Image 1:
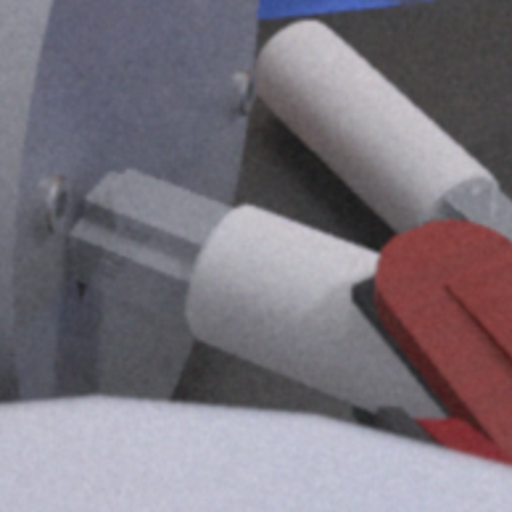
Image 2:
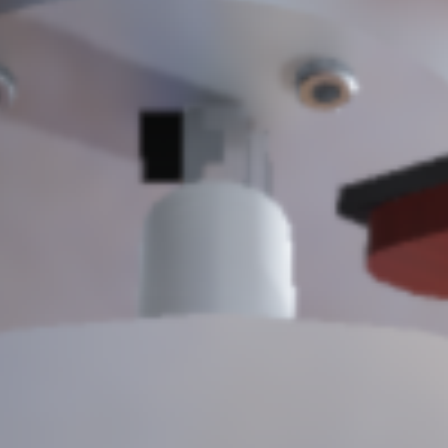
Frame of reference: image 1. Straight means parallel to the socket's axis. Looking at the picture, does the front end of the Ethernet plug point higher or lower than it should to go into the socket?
higher
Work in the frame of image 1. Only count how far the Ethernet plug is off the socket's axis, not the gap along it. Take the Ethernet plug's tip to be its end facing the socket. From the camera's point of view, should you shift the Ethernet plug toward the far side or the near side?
The far side
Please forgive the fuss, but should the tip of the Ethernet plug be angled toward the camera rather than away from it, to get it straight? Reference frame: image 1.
Yes
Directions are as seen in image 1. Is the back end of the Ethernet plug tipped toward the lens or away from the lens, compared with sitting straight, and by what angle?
Toward the lens, 9°
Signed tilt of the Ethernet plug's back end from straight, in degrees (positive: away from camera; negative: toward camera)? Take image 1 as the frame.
-9°
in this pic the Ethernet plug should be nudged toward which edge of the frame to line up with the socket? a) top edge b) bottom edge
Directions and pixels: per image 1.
b
